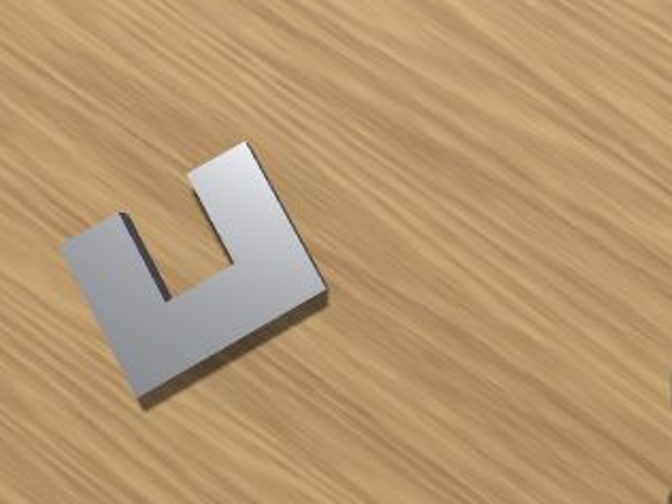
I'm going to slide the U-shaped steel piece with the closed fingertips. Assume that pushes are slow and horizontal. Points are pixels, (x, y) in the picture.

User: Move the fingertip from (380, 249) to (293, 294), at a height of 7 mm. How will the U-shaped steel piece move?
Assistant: It slides, and turns clockwise by about 10° (seen from above).

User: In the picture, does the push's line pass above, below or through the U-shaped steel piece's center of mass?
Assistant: Below it

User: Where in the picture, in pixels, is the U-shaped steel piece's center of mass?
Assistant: (200, 275)
